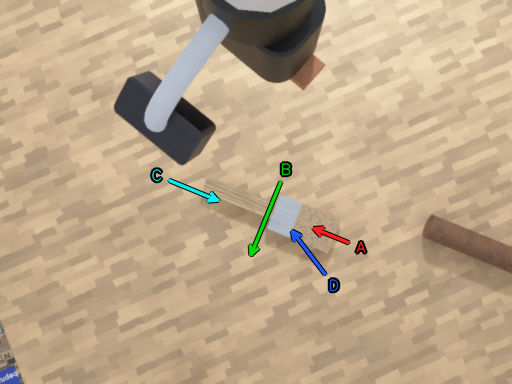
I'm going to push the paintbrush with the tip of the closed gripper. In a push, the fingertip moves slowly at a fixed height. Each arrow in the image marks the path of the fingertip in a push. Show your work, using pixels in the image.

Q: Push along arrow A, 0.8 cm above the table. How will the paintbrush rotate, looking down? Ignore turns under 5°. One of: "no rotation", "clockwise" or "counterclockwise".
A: Center of mass: [278, 213]
Path: [348, 242] to [314, 228]
The line of the push goes through the center of mass.
That leaves almost no lever to turn it.
Answer: no rotation
